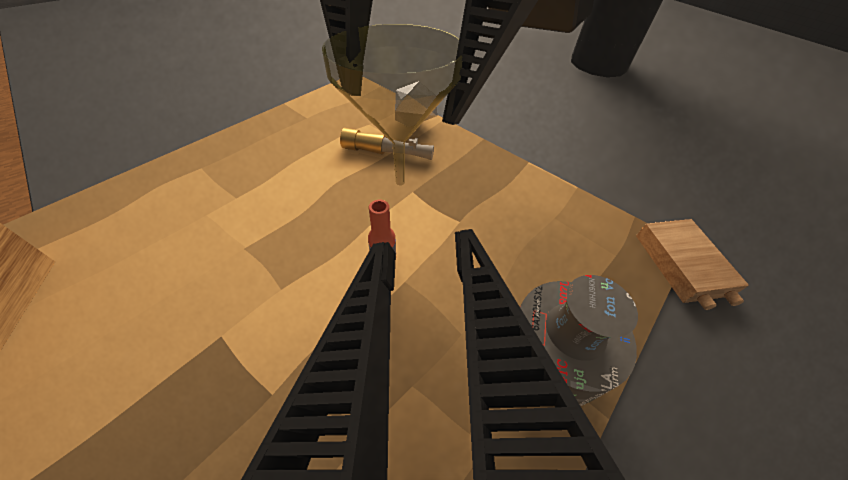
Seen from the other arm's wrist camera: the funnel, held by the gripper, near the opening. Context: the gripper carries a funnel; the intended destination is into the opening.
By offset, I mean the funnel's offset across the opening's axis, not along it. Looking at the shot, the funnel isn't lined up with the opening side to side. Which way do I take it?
Left
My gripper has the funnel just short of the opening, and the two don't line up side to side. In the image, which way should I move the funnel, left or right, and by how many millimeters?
Left, 13.2 mm
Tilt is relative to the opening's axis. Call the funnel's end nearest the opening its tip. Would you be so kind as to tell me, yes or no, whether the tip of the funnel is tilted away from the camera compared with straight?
No
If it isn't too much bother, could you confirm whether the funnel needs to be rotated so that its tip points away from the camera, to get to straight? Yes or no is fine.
Yes
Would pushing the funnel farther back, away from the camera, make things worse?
Yes
